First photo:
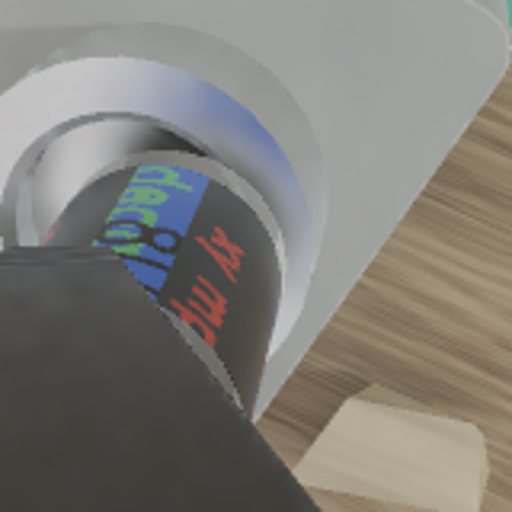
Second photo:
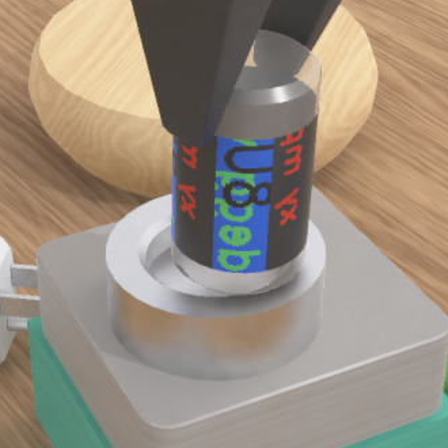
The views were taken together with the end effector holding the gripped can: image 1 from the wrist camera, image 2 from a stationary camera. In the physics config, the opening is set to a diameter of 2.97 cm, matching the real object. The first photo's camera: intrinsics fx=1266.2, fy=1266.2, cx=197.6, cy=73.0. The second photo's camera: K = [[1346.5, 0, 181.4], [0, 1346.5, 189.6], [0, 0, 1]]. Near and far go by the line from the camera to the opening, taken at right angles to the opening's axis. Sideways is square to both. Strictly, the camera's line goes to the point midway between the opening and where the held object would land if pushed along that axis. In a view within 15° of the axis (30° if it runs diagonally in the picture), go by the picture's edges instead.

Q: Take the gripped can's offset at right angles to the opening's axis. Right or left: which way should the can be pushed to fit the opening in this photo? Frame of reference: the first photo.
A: It should be pushed to the left.
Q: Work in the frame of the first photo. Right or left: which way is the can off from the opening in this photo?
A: It's off to the right.
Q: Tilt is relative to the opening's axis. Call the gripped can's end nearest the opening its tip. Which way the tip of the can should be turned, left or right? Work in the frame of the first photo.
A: It should be turned to the right.
